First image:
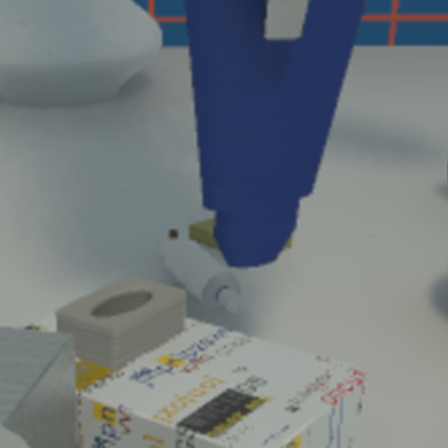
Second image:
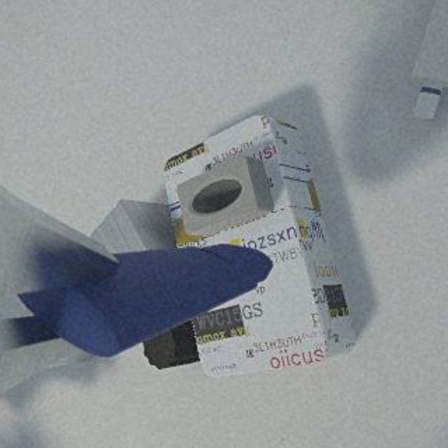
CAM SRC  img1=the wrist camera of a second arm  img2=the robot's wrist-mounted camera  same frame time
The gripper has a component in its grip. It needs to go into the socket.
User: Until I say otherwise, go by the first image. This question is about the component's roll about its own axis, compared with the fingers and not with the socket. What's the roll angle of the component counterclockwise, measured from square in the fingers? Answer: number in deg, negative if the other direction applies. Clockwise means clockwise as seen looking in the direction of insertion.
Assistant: 17
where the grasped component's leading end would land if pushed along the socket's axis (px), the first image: (250, 303)
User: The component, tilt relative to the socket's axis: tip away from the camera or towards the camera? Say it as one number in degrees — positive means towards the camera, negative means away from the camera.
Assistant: -10
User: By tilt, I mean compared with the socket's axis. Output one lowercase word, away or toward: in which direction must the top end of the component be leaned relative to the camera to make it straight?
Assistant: away
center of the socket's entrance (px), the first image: (122, 300)
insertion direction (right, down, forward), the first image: [0.02, 0.89, 0.45]
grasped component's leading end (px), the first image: (252, 260)
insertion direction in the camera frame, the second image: [0.70, 0.07, 0.71]
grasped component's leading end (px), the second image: (255, 258)
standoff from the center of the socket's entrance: 11.0 mm
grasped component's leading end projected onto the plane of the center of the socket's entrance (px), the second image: (275, 259)
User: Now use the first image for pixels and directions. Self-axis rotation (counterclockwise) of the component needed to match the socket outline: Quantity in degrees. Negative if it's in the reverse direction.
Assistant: 33
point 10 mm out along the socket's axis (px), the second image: (195, 193)
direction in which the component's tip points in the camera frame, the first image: [0.00, 0.80, 0.60]
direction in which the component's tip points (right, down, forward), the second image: [0.75, -0.09, 0.65]
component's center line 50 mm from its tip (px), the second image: (120, 289)
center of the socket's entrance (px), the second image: (214, 196)
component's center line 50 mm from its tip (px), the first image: (273, 53)
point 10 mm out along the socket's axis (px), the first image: (121, 262)
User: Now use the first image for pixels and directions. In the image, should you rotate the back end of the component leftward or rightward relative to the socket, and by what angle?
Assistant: Leftward, 2°
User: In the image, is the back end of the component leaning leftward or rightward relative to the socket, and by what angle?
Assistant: Rightward, 2°
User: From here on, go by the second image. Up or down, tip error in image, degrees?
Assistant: Up 9°
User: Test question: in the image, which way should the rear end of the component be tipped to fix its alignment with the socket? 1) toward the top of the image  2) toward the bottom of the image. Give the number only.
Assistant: 1
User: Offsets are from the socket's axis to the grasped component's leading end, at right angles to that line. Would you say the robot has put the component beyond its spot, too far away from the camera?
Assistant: No
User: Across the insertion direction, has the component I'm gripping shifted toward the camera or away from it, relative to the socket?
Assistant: It has shifted toward the camera.
